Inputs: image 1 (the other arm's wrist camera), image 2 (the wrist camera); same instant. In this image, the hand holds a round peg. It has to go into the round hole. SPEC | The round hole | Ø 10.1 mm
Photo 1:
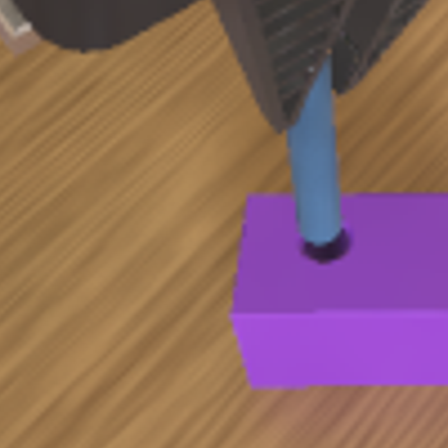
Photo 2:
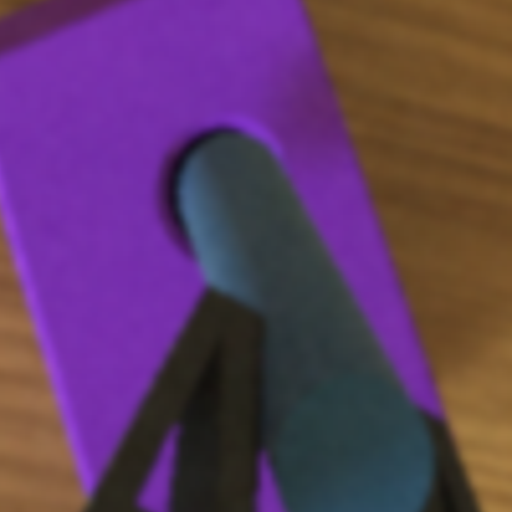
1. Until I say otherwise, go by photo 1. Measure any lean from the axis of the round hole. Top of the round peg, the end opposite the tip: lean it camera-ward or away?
Away
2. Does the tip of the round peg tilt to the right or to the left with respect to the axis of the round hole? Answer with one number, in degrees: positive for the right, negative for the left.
-2
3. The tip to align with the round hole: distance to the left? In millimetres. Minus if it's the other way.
-1
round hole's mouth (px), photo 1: (325, 239)
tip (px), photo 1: (319, 224)
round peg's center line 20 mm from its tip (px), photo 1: (314, 174)
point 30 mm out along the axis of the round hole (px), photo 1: (309, 155)
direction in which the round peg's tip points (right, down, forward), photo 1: [-0.09, 0.55, 0.83]
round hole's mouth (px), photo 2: (223, 189)
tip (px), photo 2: (233, 190)
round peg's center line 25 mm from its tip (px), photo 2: (269, 273)
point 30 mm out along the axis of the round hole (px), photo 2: (285, 249)
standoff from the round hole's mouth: 5 mm
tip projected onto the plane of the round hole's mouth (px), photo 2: (223, 181)
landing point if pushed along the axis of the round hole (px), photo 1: (322, 238)
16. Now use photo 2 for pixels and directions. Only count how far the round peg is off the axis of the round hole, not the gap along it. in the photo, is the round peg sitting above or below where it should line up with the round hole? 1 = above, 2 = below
1
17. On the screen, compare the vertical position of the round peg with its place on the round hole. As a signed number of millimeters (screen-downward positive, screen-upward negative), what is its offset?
-1 mm
